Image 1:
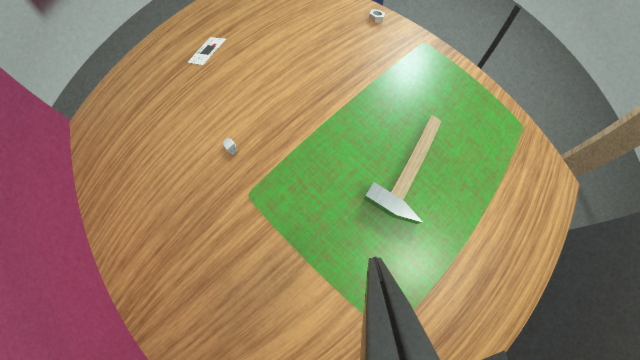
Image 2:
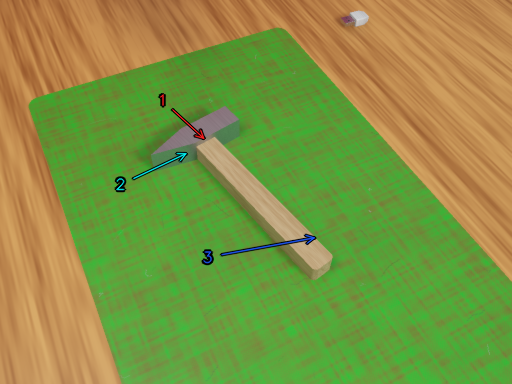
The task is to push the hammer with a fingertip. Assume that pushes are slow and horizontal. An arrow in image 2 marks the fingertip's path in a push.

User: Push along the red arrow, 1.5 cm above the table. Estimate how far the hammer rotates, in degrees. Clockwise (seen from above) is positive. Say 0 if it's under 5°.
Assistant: 0
